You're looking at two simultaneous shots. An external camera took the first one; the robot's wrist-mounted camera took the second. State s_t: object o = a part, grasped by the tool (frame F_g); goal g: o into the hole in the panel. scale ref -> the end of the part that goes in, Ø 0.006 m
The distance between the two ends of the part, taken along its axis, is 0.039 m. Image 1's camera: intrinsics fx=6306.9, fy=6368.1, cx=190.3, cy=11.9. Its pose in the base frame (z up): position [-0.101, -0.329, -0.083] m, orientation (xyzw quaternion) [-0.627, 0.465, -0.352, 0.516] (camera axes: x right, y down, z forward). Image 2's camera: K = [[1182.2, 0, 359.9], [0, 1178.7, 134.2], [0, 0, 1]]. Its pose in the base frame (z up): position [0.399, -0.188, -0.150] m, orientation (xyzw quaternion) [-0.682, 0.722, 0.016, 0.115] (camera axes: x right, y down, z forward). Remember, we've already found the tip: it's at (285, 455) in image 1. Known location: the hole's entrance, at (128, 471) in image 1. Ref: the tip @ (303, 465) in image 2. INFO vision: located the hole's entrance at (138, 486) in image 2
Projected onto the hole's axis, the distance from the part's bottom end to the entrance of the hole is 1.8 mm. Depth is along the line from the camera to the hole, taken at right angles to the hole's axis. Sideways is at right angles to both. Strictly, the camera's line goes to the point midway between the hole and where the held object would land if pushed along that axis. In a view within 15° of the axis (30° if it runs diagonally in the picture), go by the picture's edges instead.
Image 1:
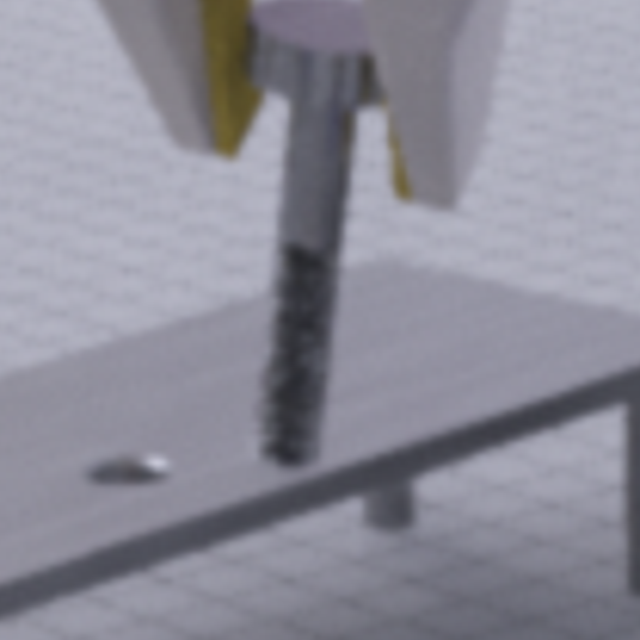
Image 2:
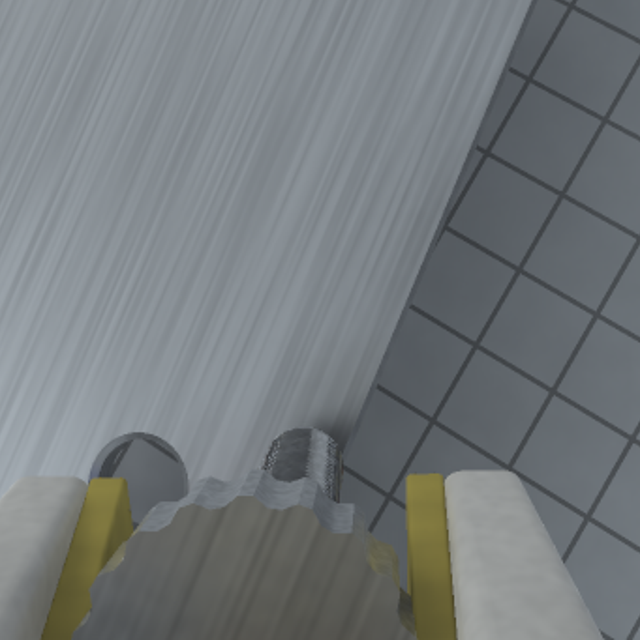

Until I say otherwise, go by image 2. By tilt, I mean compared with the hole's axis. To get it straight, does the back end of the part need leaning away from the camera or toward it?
Away from the camera
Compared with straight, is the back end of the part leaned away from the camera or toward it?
Toward the camera
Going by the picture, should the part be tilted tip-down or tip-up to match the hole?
tip-down
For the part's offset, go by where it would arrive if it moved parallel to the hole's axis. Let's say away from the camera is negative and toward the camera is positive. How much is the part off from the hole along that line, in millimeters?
+13 mm
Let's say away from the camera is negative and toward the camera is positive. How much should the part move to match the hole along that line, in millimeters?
-13 mm
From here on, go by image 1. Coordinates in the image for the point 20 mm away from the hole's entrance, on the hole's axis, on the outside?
(119, 243)
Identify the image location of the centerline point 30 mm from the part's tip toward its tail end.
(322, 125)
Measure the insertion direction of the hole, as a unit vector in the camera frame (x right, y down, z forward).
[0.04, 0.97, 0.22]
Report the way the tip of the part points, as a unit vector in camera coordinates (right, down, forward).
[-0.10, 0.93, 0.35]
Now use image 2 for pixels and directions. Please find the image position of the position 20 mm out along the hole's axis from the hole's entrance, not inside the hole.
(15, 538)
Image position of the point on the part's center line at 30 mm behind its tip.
(264, 600)
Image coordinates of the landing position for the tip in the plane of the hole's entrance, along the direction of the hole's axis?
(309, 462)
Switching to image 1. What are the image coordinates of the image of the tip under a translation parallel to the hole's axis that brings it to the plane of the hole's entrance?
(286, 475)
